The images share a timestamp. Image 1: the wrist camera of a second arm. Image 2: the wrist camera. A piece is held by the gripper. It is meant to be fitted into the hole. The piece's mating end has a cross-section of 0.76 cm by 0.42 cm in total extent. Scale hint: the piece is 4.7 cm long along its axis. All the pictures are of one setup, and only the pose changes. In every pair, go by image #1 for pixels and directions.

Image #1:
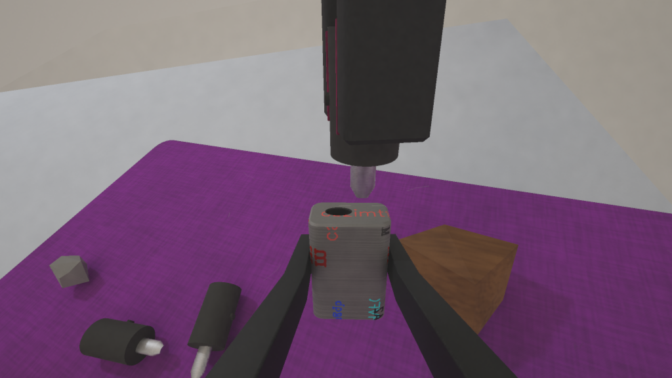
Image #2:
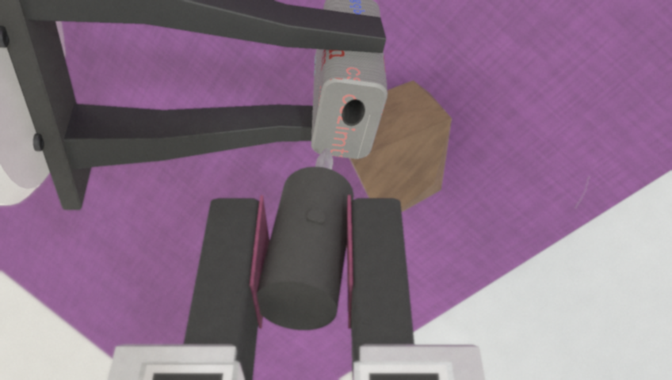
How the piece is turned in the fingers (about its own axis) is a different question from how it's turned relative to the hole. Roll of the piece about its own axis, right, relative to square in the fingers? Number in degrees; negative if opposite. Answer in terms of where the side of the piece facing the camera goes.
-12
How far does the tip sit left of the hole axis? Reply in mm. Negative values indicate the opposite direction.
-7.8
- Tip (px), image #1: (362, 196)
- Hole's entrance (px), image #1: (338, 211)
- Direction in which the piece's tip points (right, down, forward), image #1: [0.01, 0.86, 0.51]

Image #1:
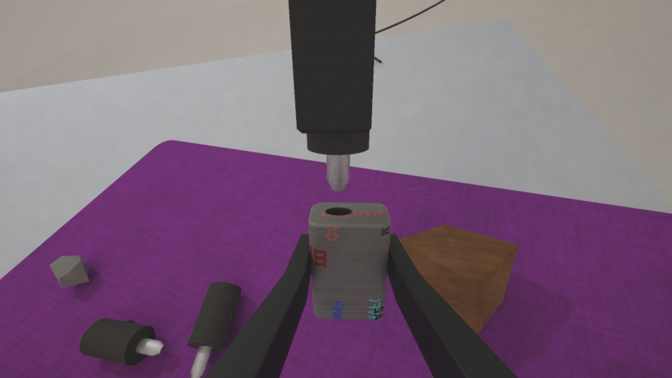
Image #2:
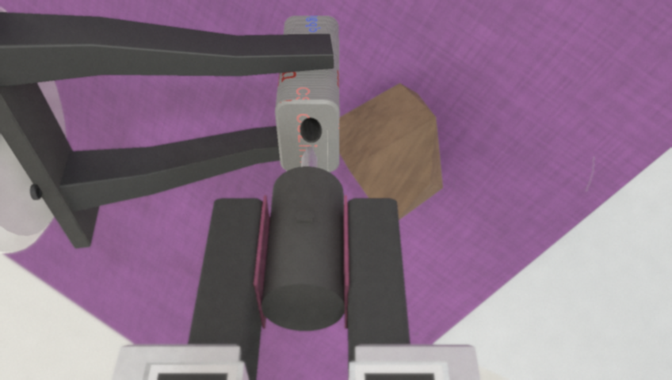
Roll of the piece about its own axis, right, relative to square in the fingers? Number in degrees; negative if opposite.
0
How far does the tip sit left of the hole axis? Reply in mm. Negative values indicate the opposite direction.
0.0
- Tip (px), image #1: (338, 190)
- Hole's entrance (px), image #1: (338, 211)
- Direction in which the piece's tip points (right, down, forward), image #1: [0.01, 0.92, 0.39]

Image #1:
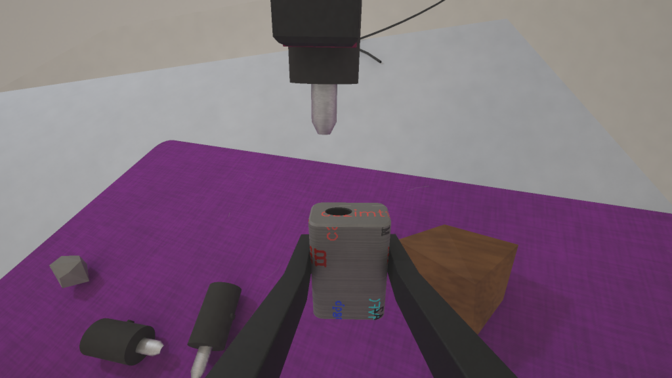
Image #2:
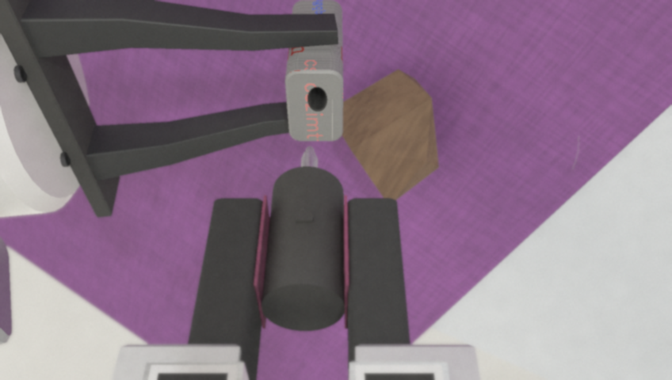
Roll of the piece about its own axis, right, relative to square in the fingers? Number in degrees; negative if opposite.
0
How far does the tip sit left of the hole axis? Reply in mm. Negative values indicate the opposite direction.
+4.3
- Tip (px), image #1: (324, 134)
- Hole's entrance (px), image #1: (338, 211)
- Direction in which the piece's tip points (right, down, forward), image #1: [-0.02, 0.92, 0.39]
